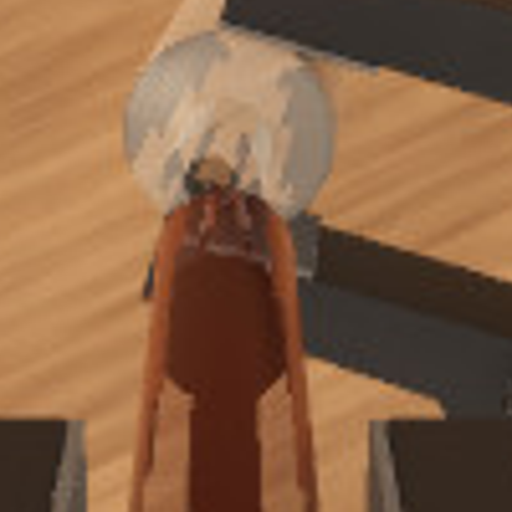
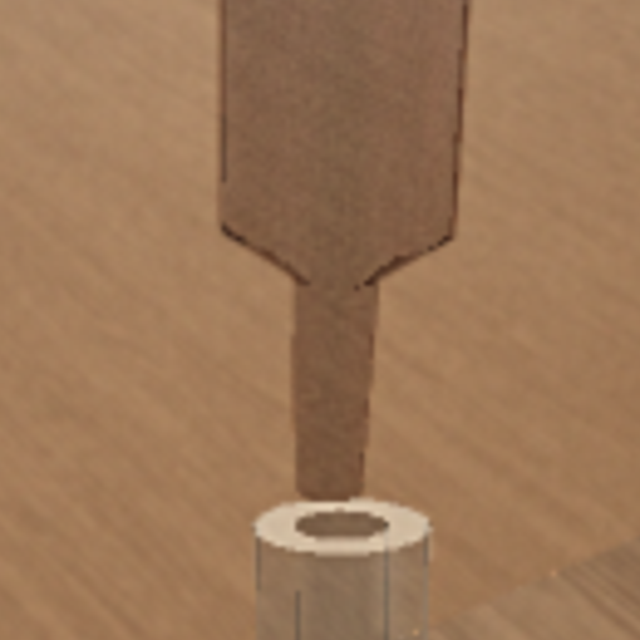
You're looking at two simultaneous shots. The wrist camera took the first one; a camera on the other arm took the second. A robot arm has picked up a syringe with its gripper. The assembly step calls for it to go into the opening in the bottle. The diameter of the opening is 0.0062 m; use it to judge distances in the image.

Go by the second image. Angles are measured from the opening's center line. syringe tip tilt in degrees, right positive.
-2

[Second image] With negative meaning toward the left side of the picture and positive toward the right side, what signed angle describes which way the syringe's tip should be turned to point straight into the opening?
+2°

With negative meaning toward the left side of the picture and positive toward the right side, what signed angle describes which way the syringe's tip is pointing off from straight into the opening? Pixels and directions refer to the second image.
-2°

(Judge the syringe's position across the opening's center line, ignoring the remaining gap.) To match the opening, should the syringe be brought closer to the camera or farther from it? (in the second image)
Farther

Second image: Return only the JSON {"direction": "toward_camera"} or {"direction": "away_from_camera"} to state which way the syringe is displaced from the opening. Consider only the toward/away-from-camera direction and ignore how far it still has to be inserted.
{"direction": "toward_camera"}

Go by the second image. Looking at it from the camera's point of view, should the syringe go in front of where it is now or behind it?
behind

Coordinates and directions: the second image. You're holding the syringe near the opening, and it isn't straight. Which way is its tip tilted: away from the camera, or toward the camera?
away

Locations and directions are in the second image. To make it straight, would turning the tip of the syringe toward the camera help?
Yes

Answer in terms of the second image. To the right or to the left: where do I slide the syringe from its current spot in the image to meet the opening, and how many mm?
To the right, 0.8 mm
